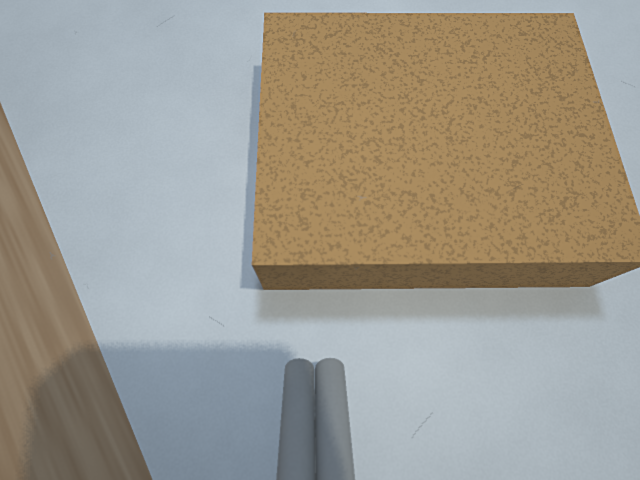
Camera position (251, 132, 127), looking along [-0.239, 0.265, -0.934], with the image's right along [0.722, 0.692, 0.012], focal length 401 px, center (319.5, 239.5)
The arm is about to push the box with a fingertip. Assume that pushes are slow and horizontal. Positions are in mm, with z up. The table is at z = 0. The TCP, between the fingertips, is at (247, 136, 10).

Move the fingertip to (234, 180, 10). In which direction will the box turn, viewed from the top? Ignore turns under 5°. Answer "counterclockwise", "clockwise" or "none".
none
